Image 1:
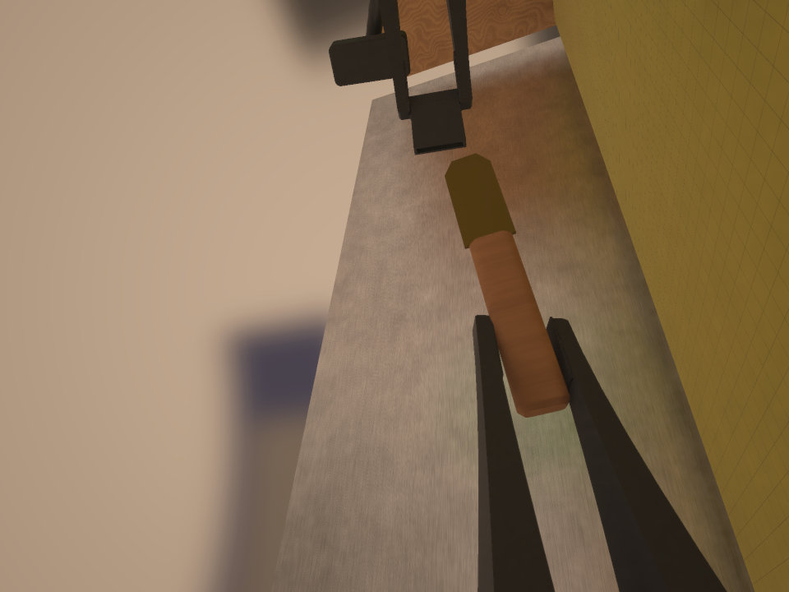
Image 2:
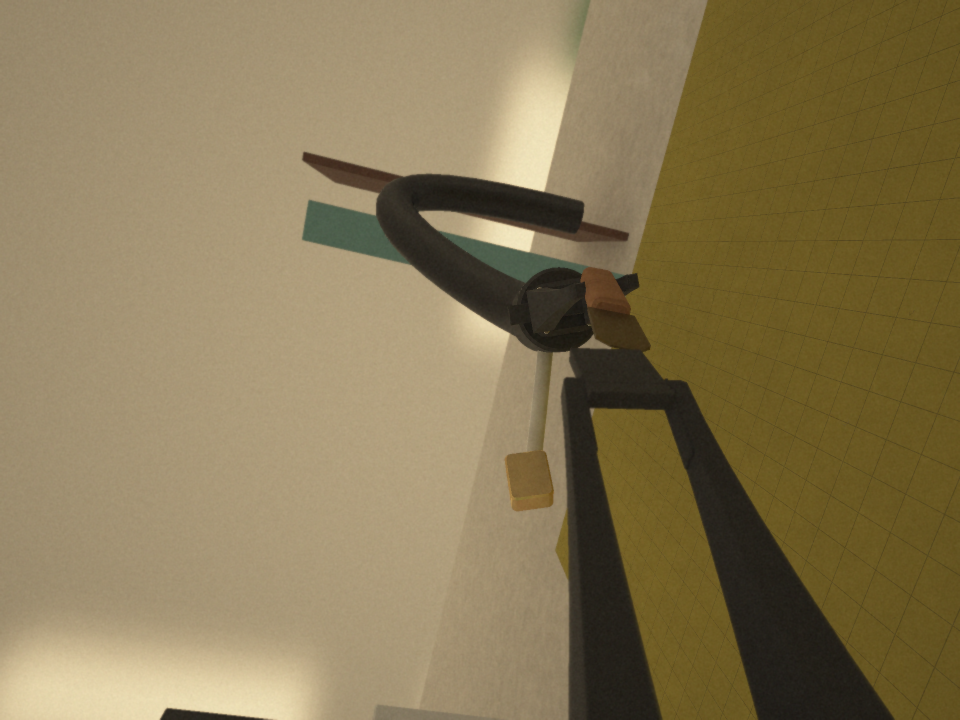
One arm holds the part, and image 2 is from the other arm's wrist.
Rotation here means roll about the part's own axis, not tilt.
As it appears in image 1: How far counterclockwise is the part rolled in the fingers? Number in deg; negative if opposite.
18.7
